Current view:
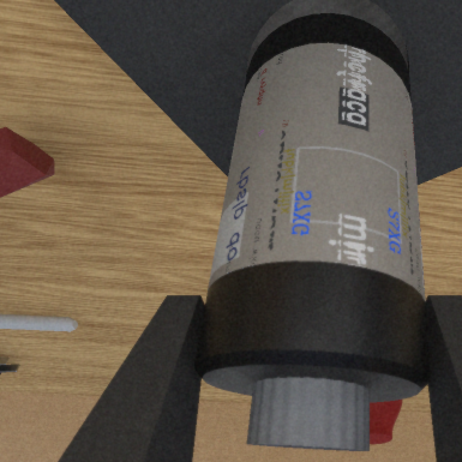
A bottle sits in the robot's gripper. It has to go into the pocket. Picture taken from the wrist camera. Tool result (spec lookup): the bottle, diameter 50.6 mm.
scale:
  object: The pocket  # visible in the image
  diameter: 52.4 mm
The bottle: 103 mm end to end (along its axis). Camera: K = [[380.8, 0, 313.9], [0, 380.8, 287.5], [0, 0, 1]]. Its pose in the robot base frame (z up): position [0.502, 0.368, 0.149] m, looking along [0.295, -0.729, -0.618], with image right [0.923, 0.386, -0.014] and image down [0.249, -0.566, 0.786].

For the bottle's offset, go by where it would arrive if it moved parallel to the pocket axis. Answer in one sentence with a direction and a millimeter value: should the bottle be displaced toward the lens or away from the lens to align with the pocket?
It should be displaced 0.6 mm away from the lens.
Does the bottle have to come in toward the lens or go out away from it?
out
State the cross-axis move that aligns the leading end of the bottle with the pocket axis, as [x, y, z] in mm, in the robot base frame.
[0.5, -0.4, -0.1]
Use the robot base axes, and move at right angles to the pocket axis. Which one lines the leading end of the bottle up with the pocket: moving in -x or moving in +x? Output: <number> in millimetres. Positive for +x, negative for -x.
0.5
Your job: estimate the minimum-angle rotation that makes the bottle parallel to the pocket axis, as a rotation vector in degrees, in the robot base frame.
[-11, 1, 1]
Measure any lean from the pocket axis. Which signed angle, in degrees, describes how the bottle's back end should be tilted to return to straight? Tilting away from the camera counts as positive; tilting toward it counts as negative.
-9.0°
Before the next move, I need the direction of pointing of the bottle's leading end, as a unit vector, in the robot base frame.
[-0.06, 0.24, -0.97]
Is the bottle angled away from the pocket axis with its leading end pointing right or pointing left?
Right
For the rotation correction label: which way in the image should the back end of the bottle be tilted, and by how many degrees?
Right, 6.0°
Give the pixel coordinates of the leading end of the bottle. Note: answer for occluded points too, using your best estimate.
[327, 94]
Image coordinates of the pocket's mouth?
[327, 87]
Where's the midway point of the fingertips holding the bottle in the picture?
[314, 303]
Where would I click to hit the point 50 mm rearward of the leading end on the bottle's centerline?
[320, 228]
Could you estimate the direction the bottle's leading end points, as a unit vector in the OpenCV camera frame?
[0.05, -0.91, 0.40]
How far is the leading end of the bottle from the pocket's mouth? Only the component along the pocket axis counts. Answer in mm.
4.9 mm
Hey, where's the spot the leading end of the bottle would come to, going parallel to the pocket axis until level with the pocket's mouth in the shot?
[326, 85]
